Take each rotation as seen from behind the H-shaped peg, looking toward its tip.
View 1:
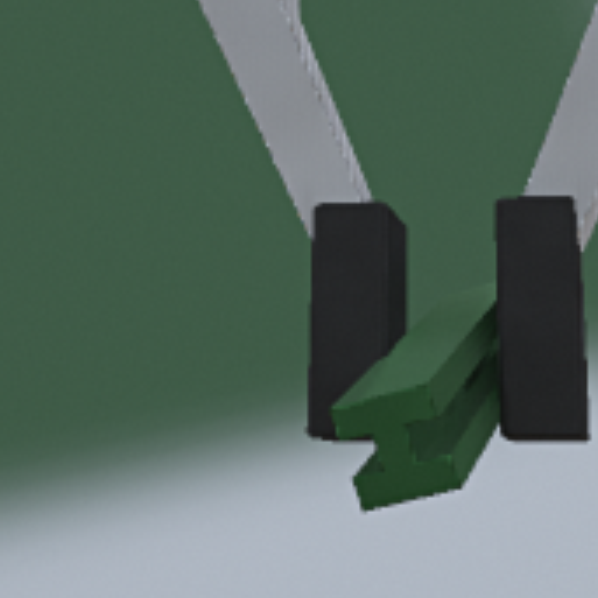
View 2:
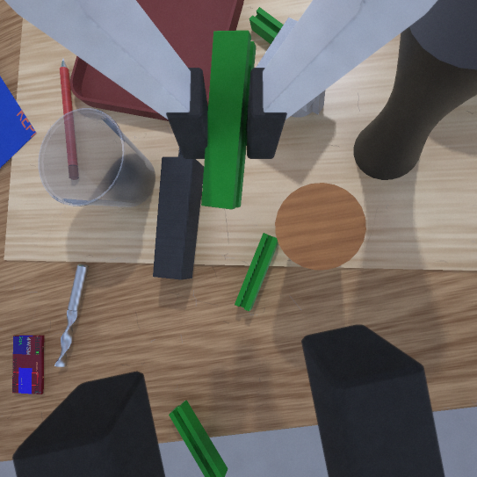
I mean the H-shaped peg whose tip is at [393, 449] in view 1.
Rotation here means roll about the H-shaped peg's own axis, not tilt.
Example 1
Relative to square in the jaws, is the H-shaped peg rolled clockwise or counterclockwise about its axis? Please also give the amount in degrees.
Clockwise, 15°
